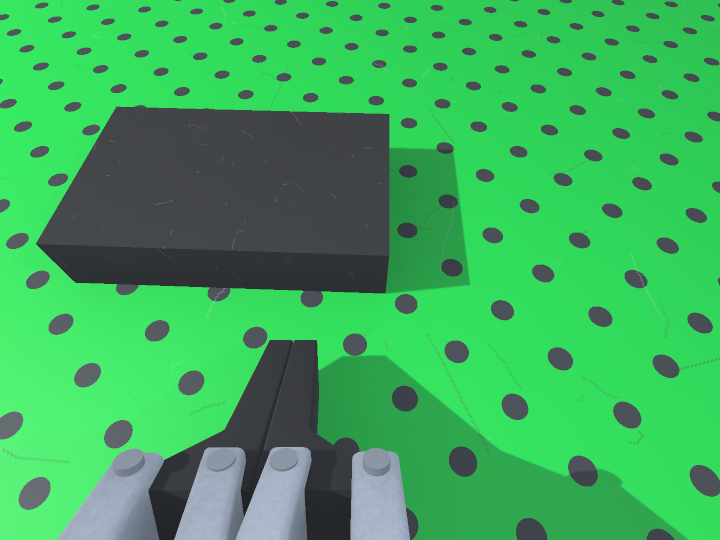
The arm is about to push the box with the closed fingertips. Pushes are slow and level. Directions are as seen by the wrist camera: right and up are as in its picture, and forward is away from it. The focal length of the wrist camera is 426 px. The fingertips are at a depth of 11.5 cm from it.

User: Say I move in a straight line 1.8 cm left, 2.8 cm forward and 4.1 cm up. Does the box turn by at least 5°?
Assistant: No.

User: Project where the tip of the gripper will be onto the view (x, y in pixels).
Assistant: (252, 225)

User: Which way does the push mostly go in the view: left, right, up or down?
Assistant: up
